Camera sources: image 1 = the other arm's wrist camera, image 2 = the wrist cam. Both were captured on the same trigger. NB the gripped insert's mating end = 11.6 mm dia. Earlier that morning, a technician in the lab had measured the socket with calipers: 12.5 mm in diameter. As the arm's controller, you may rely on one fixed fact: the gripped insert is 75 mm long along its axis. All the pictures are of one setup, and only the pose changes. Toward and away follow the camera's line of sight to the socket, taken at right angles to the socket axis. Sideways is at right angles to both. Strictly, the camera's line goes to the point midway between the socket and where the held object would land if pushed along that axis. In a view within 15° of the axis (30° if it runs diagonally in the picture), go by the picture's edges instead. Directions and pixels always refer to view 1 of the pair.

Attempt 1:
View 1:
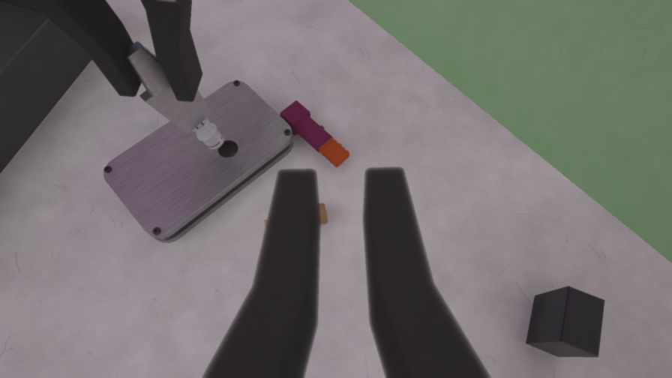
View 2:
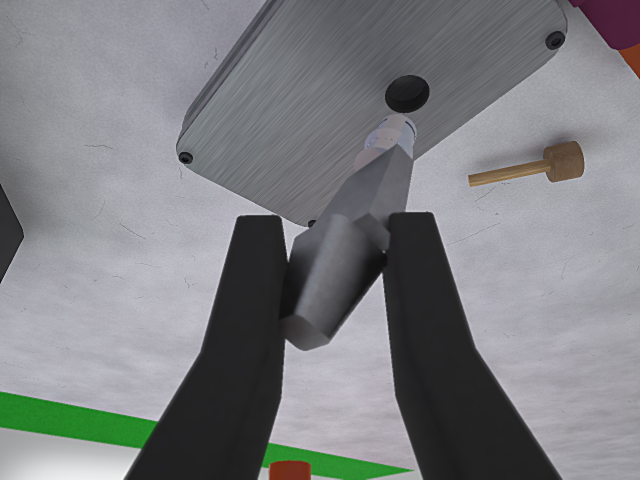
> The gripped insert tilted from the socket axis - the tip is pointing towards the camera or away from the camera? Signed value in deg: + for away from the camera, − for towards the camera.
-18
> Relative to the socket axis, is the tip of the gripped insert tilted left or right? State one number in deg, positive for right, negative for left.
13
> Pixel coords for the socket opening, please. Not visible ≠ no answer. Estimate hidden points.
(227, 148)

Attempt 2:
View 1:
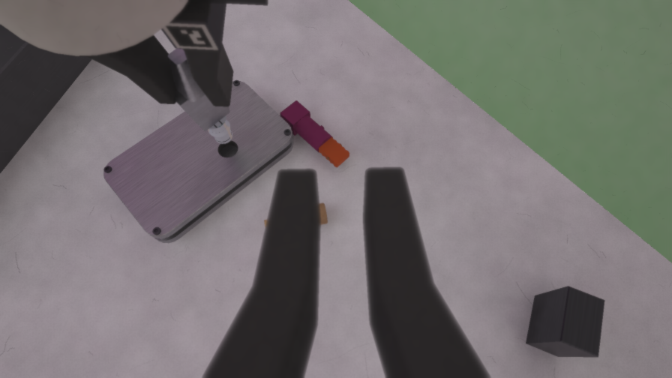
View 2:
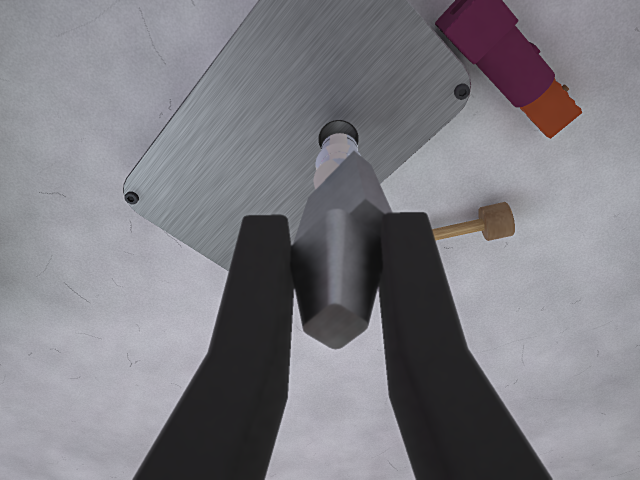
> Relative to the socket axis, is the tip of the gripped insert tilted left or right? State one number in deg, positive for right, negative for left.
2
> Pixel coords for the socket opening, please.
(227, 148)

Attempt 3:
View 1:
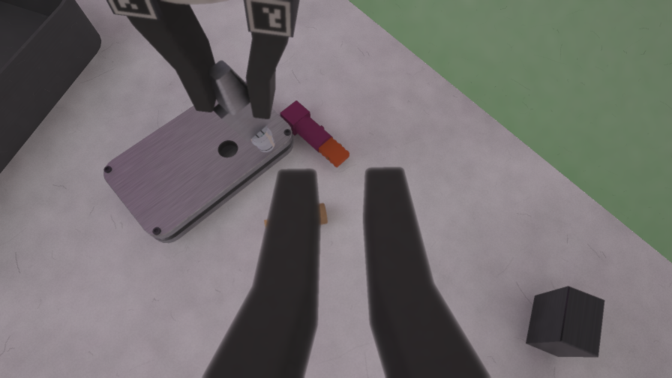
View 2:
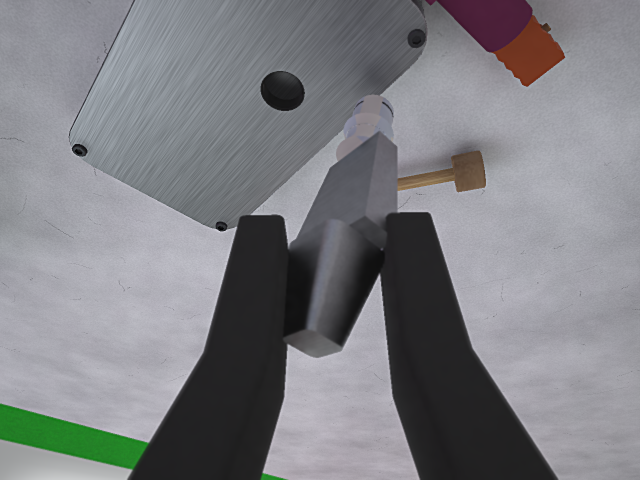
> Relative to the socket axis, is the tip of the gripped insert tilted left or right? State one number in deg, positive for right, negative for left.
10
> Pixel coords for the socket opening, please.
(227, 148)

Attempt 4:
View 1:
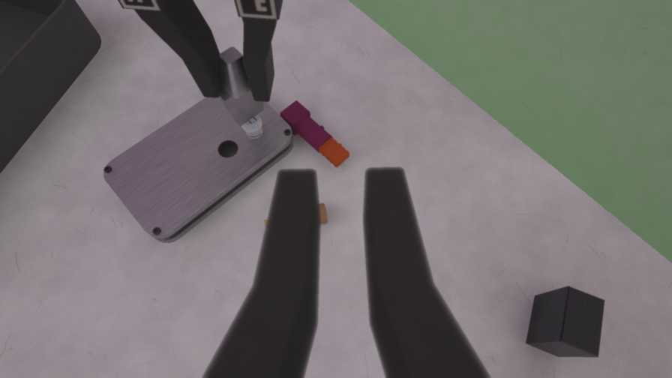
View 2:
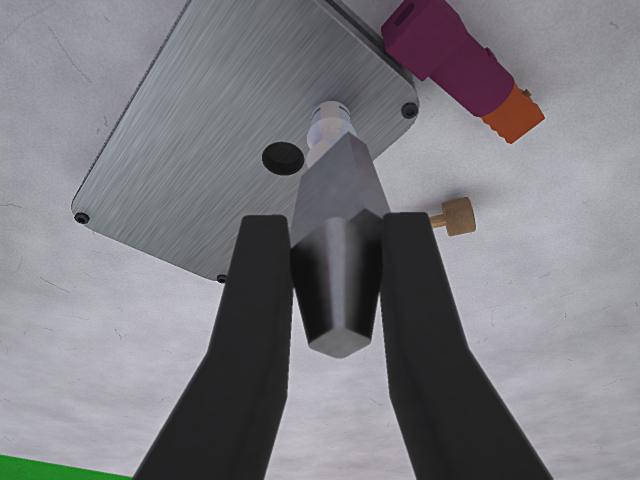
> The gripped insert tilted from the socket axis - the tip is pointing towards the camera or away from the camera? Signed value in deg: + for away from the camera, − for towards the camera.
0
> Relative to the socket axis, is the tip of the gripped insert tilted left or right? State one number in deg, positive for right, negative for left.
0
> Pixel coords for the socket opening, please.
(227, 148)

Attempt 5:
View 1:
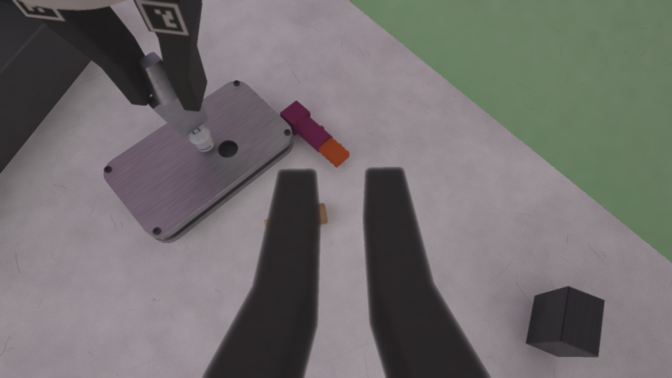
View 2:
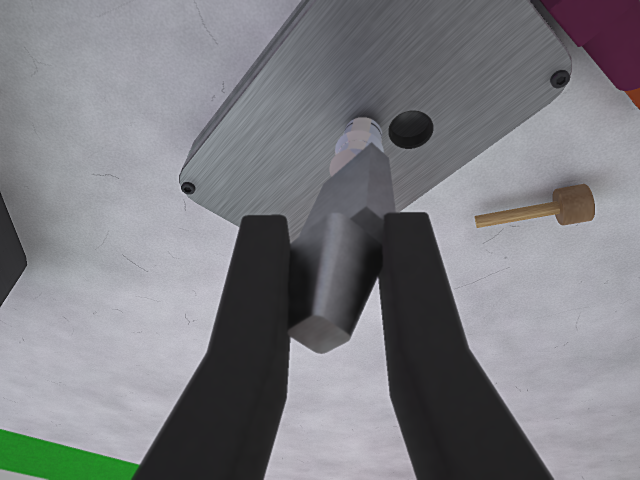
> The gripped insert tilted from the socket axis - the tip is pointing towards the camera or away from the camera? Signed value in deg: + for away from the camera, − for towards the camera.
-8
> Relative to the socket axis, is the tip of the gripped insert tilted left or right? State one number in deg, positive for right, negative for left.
3
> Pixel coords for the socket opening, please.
(227, 148)

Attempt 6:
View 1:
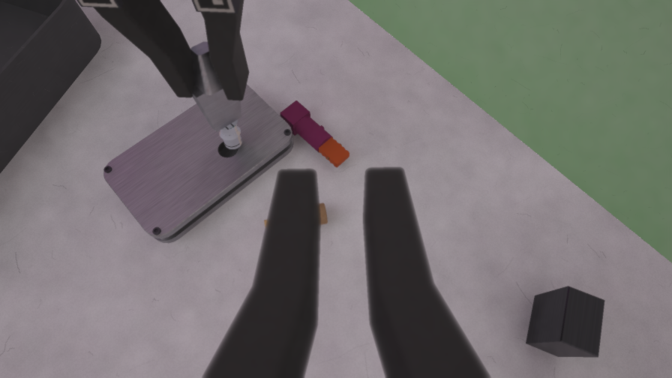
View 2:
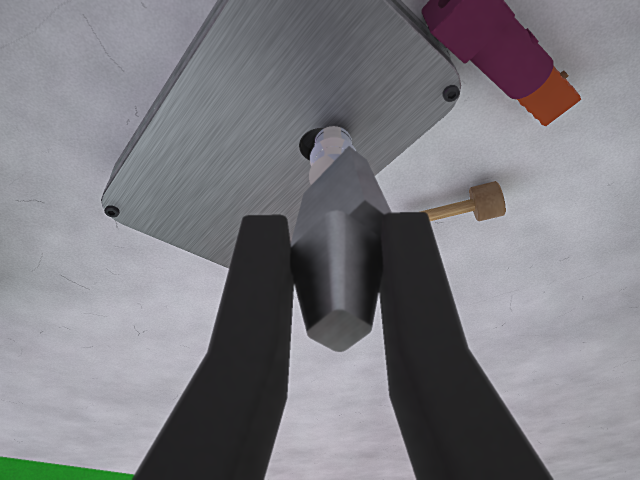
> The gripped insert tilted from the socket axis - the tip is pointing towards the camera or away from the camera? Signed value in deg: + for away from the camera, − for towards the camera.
-10
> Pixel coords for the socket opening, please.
(227, 148)
